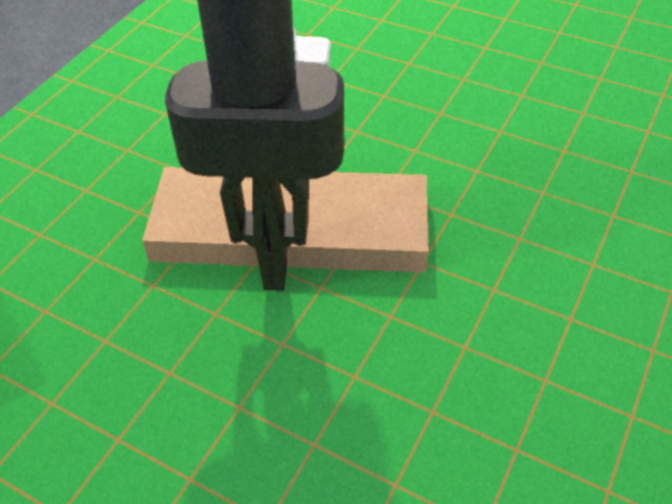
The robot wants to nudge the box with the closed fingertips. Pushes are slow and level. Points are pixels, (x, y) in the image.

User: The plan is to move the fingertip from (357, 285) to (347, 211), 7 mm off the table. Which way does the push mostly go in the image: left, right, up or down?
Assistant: up

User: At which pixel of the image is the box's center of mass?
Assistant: (289, 217)

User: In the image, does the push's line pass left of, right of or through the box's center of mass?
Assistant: Right of it

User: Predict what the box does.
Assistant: It slides, and turns counterclockwise by about 25° (seen from above).
